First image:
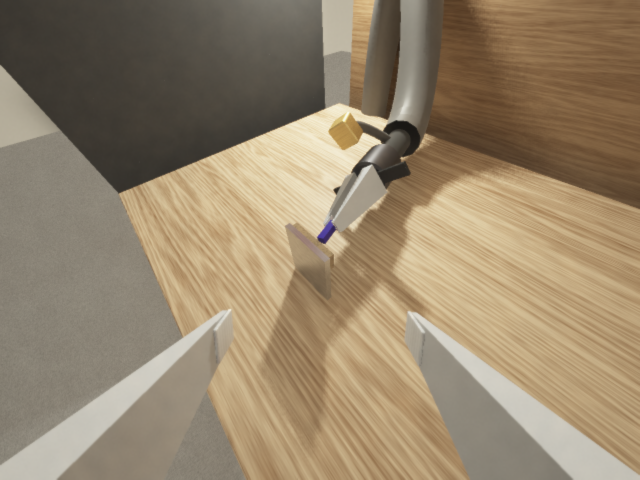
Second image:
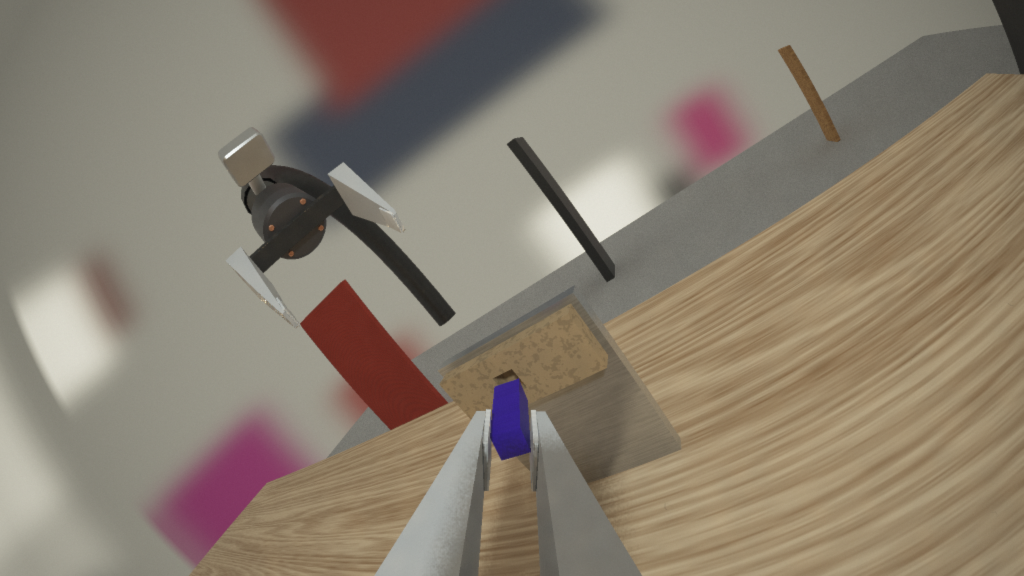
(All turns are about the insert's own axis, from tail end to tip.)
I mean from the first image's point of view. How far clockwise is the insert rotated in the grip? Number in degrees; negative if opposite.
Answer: 21
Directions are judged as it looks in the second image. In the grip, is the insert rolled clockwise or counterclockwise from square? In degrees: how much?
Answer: counterclockwise, 21°
